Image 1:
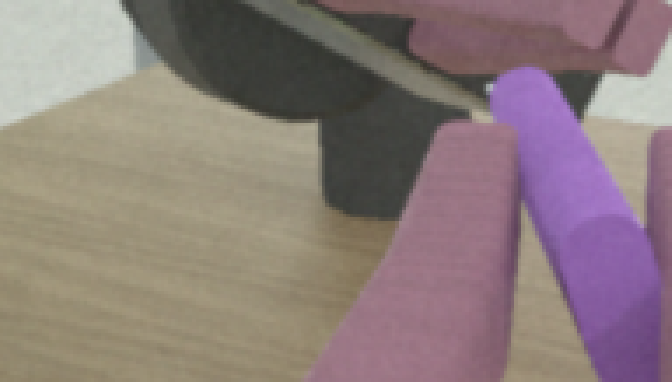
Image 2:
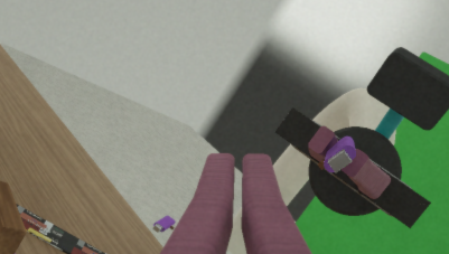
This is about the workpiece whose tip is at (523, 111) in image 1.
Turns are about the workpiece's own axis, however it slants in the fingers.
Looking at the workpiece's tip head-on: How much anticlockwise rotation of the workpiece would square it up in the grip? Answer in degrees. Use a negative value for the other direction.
18
